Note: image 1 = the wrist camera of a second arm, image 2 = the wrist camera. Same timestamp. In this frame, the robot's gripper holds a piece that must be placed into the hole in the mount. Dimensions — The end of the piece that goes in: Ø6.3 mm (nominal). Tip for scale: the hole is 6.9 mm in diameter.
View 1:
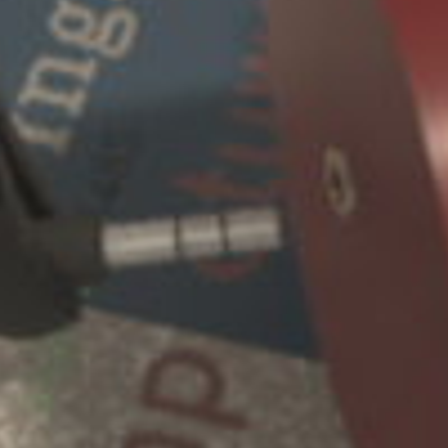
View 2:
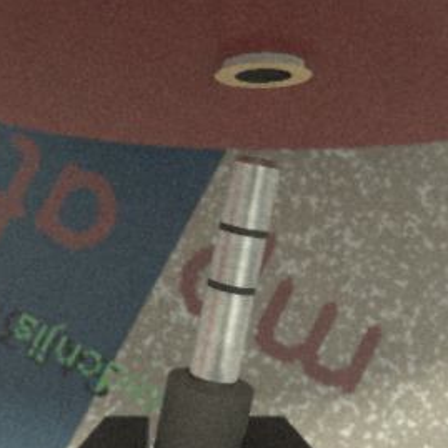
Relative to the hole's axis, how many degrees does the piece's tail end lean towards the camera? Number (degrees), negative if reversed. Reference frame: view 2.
-9
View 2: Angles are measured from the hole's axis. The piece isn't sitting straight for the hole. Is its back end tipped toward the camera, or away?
Away
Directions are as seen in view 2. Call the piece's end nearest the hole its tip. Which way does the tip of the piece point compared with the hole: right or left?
Right
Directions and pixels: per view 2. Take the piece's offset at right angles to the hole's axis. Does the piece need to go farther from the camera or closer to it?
Closer to the camera, by 9.6 mm.
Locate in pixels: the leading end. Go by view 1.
(284, 226)
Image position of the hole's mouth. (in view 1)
(337, 183)
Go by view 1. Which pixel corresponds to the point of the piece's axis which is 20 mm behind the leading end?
(162, 240)
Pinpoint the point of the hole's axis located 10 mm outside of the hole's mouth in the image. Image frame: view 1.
(276, 195)
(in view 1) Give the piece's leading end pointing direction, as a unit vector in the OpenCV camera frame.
[0.99, -0.13, -0.07]
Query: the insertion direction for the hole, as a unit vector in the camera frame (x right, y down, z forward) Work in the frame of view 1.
[0.97, -0.17, 0.19]
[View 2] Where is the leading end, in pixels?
(258, 157)
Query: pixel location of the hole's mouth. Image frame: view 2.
(263, 75)
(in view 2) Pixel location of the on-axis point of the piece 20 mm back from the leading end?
(226, 307)
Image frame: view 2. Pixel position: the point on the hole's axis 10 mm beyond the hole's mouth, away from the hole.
(264, 158)
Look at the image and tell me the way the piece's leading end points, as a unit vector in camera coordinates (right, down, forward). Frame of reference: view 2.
[0.20, -0.98, -0.06]
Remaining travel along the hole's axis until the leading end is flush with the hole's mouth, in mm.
8.2 mm
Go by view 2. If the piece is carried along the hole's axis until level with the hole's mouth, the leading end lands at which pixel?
(257, 95)
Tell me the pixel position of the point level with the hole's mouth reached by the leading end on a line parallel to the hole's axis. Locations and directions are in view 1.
(333, 216)
